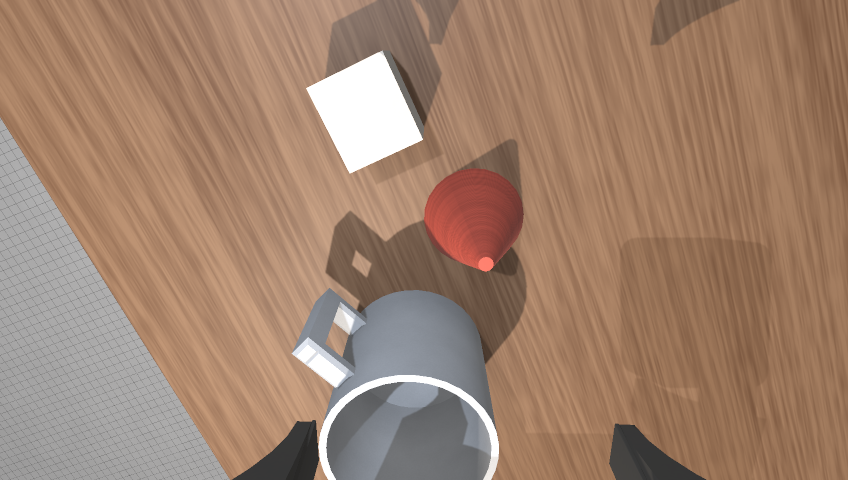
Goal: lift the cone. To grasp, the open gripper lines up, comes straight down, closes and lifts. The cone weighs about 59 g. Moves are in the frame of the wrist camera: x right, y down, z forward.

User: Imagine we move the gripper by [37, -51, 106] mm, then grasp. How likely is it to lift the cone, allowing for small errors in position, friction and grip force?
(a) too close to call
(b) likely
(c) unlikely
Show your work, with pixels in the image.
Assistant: Open fingertips: [441, 247] and [611, 248]
Their height above the table: 54 mm
Way in: clear.
The fingers overlap it by 17 mm from their tips.
Width at the pads: 18 mm
Once gripped, the pads press on it about 20° from head-on.
Weight: about 59 g
Center of mass: [476, 228], 1 mm horizontally from the middle of where it's gripped
The pads can hold that.
Answer: b

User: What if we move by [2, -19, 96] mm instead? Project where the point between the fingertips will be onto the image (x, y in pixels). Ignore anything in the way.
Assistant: [453, 319]

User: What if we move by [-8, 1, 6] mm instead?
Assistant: [433, 436]

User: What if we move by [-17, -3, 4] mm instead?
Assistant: [400, 427]

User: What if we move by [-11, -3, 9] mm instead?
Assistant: [424, 418]
